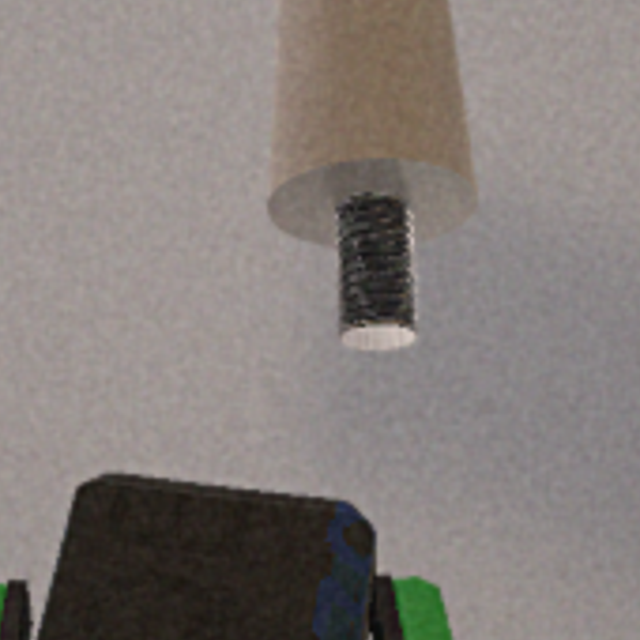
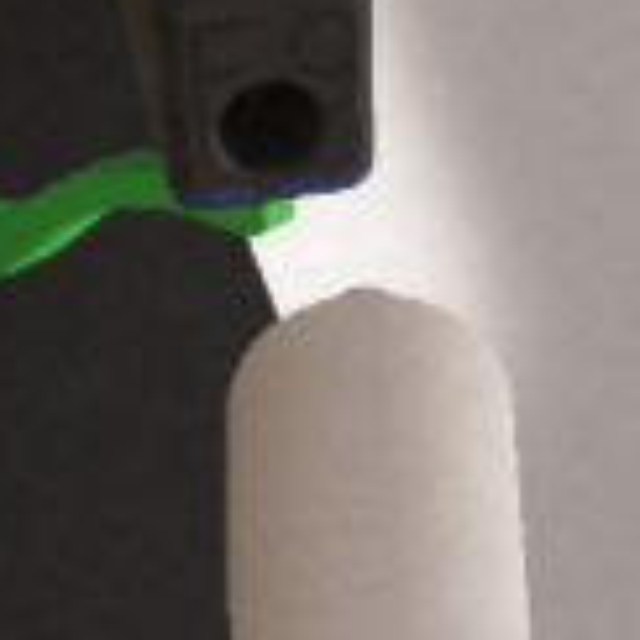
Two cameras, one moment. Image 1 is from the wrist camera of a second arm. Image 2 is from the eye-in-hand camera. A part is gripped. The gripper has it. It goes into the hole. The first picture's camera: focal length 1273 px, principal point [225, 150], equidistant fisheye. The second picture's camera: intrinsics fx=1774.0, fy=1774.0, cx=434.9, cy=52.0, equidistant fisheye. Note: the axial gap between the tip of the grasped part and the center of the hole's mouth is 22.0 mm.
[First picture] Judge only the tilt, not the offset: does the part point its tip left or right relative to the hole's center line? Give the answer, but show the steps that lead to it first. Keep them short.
Tip at [378, 338]
30 mm back along its center line: [366, 69]
If it were straight, that would be at [407, 105]
The difference has a component of 46.1 px left
At about 9.25 px/mm, that's 46.1 / 9.25 = 5.0 mm
Its rear end leans asin(5.0 / 30) = 10° that way, so its tip points right
Answer: Right
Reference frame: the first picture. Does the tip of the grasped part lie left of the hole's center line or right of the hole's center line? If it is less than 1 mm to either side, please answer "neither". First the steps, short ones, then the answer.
Tip at [378, 338], hole at [273, 527]
Gap along the axis ≈ 22.0 mm
Pushed straight in, it lands at [347, 550]
Its miss has a component of 76.5 px right
Scale that way ≈ 11.62 px/mm
Offset = 76.5 / 11.62 = 6.6 mm
Answer: Right
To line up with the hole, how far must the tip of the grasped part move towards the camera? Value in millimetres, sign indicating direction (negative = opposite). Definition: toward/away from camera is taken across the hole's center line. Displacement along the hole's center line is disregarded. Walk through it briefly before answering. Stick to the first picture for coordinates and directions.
The first picture: tip at [378, 338], hole at [273, 527]
The second picture: tip at [366, 326], hole at [270, 130]
Let g be the gap along the axis, d the offset away from the first picture's camera, and s the offset to the right in the first picture
s ≈ 6.6 mm
In the first picture it looks 19.4 mm out along the axis: 0.93 g - 0.38 d + 0.01 s = 19.4
In the second picture it looks 1.6 mm across the axis (right is positive): 0.99 d - 0.16 s = 1.6
Solving: g = 21.9 mm, d = 2.7 mm
Answer: 2.7
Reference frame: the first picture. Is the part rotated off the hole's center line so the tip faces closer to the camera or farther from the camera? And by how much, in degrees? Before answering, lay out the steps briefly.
Tip at [378, 338]
30 mm back along its center line: [366, 69]
If it were straight, that would be at [407, 105]
The difference has a component of 36.9 px closer to the camera
At about 6.26 px/mm, that's 36.9 / 6.26 = 5.9 mm
Its rear end leans asin(5.9 / 30) = 11° that way, so its tip points farther from the camera
Answer: Farther, 11 degrees
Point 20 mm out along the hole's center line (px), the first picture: [308, 331]
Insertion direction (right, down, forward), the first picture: [-0.18, 0.76, -0.62]
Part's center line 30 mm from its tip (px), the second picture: [375, 544]
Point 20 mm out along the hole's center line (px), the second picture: [317, 256]
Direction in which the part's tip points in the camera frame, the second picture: [-0.05, -0.35, 0.93]
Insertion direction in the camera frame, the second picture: [-0.27, -0.47, 0.84]
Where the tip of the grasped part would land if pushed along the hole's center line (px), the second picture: [309, 183]
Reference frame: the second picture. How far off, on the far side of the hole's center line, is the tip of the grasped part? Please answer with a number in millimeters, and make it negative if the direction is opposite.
6.9
